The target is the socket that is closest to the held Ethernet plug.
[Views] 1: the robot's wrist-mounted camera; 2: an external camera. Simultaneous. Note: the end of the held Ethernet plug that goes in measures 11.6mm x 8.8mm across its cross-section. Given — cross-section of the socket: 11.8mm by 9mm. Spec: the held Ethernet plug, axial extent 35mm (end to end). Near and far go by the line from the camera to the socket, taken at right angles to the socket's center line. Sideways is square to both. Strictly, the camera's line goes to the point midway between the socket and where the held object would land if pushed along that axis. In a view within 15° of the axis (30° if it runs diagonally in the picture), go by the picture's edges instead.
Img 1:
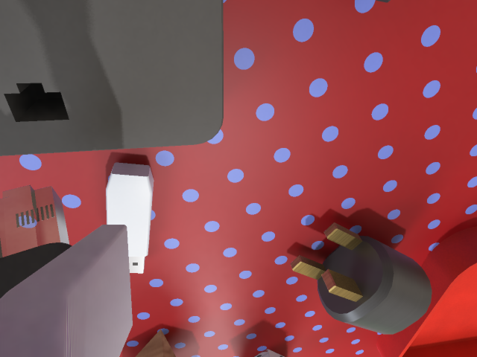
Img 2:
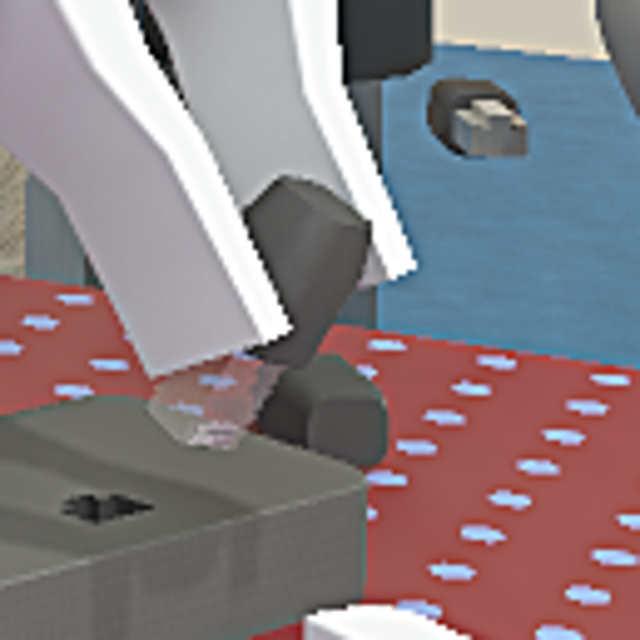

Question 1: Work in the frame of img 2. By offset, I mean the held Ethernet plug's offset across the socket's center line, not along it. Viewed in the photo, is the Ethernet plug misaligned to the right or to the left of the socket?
Right
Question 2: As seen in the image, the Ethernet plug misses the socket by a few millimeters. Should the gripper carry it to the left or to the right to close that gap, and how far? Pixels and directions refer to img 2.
To the left, 10.3 mm
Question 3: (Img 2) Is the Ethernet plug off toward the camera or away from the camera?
toward the camera
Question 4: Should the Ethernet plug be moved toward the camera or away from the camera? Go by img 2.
away from the camera
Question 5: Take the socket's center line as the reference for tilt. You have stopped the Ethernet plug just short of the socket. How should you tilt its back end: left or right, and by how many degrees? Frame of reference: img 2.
Left, 28°
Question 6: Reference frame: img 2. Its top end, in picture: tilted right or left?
right
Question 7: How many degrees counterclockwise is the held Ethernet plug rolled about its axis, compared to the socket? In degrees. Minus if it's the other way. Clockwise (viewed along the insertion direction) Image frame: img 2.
0
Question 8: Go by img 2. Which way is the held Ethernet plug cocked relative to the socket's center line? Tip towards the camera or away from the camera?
Away
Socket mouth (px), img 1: (37,107)
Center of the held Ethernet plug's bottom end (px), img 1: (27,200)
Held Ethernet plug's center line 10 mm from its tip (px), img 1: (32,240)
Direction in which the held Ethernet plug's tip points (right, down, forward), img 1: [-0.41, -0.79, 0.45]
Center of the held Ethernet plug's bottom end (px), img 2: (188,431)
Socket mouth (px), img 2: (105,509)
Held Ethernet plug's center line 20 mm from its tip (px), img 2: (266,302)
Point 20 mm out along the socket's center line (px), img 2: (109,359)
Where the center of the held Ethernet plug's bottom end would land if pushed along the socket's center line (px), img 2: (185,545)
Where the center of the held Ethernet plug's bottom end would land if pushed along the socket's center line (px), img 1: (49,164)
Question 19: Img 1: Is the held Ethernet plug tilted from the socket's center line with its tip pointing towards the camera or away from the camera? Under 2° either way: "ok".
Towards
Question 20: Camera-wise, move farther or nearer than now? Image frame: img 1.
Nearer
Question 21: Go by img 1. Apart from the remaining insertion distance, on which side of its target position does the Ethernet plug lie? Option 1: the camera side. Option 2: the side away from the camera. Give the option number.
2
